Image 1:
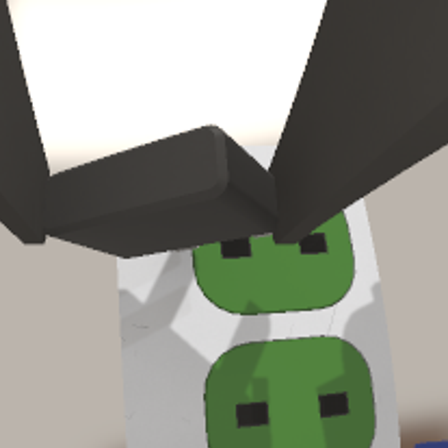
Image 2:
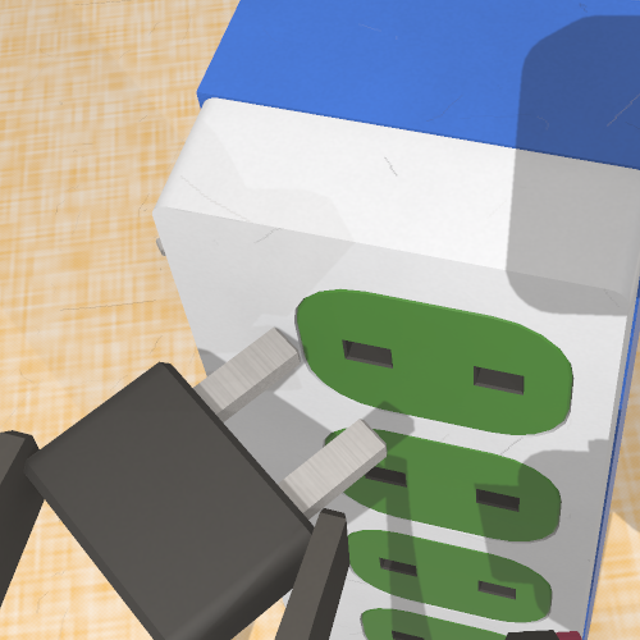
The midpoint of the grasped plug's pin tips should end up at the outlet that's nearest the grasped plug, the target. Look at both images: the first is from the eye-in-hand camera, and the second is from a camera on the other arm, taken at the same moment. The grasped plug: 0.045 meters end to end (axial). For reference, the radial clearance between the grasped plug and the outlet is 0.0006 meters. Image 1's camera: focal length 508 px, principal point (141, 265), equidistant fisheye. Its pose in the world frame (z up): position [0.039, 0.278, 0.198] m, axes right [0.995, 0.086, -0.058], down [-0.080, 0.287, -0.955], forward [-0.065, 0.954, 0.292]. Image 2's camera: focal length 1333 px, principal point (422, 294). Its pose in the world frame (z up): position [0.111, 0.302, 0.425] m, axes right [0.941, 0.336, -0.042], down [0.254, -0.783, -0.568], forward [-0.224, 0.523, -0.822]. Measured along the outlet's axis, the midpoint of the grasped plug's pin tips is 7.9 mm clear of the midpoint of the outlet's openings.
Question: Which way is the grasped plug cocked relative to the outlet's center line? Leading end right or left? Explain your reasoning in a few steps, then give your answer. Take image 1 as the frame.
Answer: Leading end at (226, 235)
30 mm back along its center line: (164, 204)
If it were straight, that would be at (250, 183)
The difference has a component of 83.7 px left
At about 4.98 px/mm, that's 83.7 / 4.98 = 16.8 mm
Its tail end leans asin(16.8 / 30) = 34° that way, so its leading end points right
=> Right

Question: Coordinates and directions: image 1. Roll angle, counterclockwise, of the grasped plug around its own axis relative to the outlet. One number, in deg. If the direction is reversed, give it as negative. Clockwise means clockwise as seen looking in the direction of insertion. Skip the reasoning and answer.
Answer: -3

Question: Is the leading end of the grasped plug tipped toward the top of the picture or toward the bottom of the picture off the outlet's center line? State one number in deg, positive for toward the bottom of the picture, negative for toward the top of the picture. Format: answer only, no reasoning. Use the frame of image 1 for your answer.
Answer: -5

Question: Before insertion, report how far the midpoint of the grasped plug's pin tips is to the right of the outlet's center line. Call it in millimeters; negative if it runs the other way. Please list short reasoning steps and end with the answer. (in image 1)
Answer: Leading end at (226, 235), outlet at (275, 245)
Gap along the axis ≈ 7.9 mm
Pushed straight in, it lands at (221, 246)
Its miss has a component of 53.4 px left
Scale that way ≈ 3.62 px/mm
Offset = 53.4 / 3.62 = 14.8 mm
=> -14.8

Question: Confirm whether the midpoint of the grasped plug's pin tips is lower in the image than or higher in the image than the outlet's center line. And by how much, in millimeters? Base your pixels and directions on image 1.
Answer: 0.3 mm lower

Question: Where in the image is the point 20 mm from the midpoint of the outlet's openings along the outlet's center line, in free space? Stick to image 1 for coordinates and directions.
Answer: (295, 217)

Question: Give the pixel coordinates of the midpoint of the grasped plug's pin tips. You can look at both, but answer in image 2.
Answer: (331, 388)

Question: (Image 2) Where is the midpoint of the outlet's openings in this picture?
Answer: (432, 367)

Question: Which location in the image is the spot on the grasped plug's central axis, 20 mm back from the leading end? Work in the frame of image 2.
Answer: (232, 466)

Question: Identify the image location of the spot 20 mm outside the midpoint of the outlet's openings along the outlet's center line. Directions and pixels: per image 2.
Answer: (400, 475)

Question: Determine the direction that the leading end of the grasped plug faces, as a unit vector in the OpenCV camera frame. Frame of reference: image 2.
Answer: [0.75, -0.58, 0.30]

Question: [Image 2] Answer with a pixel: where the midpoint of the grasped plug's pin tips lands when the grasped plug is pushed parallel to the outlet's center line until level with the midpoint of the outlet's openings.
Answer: (345, 348)

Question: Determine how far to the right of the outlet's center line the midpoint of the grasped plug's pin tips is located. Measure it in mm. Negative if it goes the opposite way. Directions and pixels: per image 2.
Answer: -14.5

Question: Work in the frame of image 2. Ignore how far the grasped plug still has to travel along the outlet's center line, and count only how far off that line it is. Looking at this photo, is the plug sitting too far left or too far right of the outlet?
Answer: It's sitting too far left.
